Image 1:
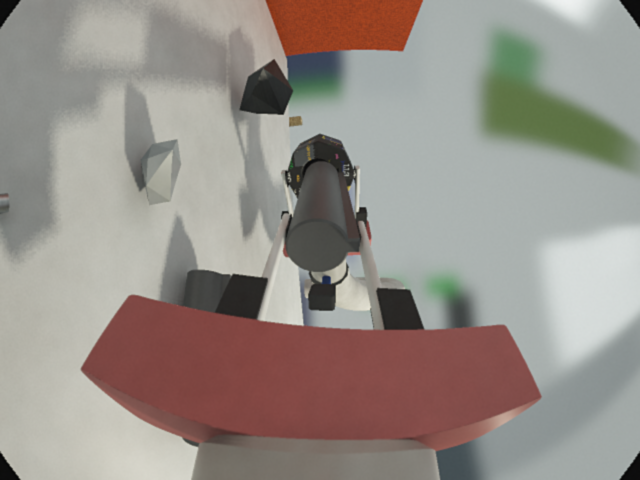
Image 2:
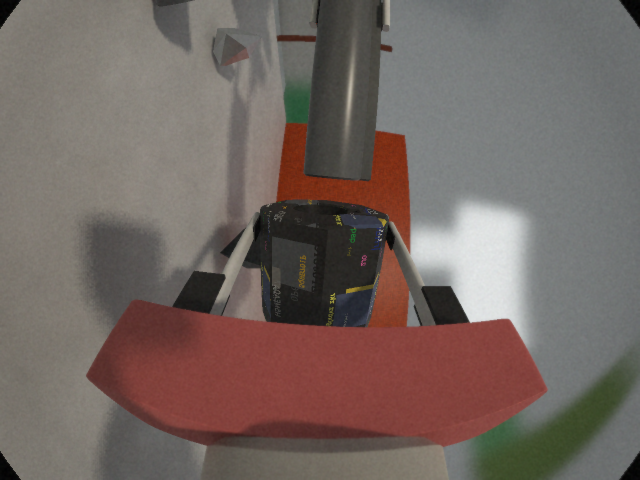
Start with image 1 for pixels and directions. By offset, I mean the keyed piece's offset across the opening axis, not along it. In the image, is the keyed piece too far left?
No
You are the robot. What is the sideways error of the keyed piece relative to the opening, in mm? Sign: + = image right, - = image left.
+4.6 mm
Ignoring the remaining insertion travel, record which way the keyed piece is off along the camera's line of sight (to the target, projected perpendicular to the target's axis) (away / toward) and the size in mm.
Toward, 2.1 mm
